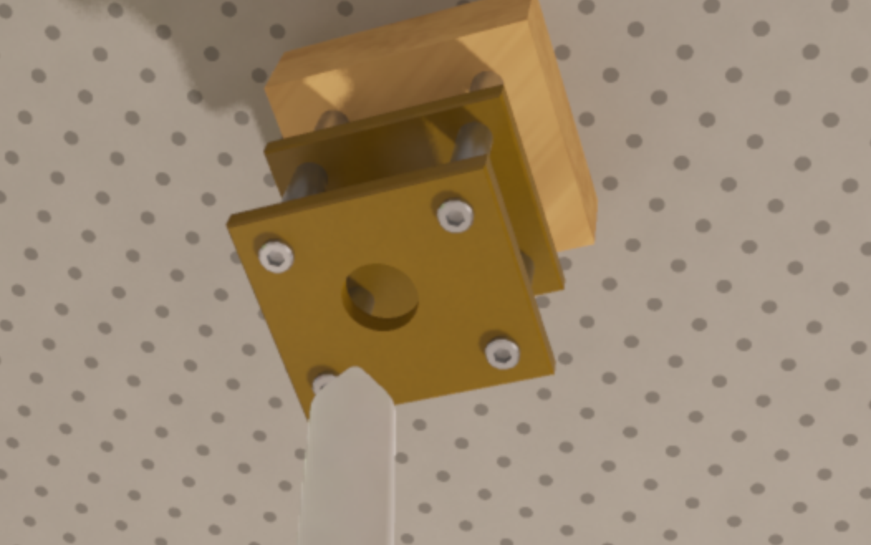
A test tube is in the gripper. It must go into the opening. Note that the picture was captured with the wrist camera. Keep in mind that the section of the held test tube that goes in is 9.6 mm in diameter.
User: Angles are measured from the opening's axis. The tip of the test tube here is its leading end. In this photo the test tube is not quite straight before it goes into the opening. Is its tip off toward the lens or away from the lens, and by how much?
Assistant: Away from the lens, 5°

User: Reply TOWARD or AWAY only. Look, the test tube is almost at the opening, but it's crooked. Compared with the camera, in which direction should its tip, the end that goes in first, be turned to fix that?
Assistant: TOWARD

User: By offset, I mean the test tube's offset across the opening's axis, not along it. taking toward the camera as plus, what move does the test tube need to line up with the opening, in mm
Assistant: -5.0 mm

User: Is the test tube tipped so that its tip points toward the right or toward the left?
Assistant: Its tip points toward the left.

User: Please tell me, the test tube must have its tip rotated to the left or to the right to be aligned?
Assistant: To the right.
